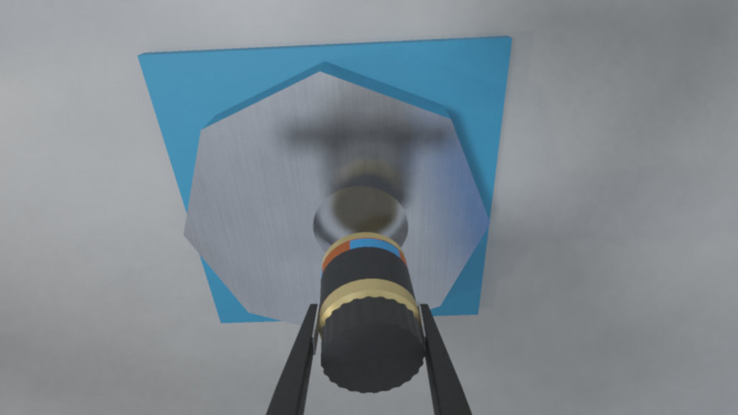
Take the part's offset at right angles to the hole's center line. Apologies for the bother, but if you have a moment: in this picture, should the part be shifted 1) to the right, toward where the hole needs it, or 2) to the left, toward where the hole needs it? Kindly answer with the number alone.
2

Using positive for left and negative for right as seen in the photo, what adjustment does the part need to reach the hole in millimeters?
+1.7 mm

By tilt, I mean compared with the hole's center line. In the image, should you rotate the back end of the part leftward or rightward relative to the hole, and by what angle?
Leftward, 4°

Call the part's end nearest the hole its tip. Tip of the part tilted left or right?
Left

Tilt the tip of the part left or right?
Right

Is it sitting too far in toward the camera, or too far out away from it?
Too far out away from it

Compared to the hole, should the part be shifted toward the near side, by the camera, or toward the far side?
Toward the near side, 9.8 mm.

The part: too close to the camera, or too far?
Too far
